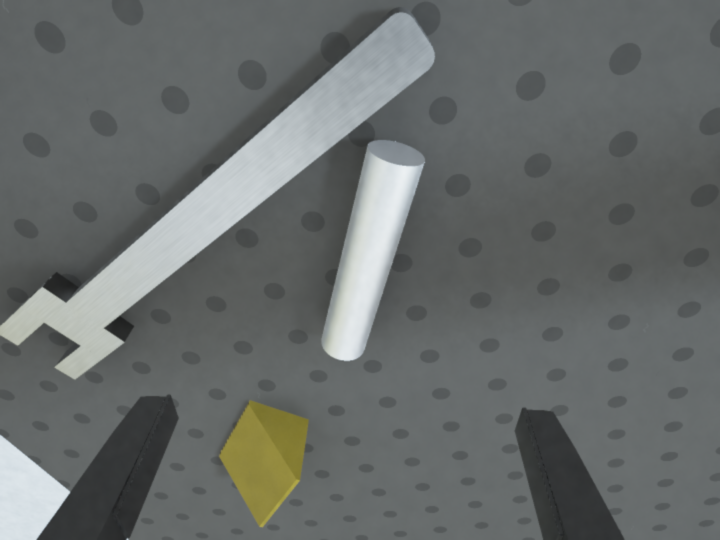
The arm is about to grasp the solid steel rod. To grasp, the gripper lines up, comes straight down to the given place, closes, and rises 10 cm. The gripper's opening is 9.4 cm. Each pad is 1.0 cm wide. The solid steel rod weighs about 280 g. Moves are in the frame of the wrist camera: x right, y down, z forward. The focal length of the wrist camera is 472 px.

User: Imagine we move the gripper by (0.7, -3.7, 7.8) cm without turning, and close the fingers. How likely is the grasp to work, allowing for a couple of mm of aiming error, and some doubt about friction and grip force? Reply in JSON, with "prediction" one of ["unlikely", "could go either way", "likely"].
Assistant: {"prediction": "likely"}

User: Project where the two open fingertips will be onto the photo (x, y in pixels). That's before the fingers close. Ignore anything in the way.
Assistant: (260, 272) and (475, 278)

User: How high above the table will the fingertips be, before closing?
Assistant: 0.8 cm

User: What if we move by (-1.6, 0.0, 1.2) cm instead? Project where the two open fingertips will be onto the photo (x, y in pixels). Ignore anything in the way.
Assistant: (138, 394) and (451, 405)

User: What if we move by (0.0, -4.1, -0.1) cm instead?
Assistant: (174, 257) and (518, 267)

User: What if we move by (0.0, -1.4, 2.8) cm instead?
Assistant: (208, 339) and (489, 348)

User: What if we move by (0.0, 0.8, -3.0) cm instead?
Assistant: (120, 484) and (565, 502)
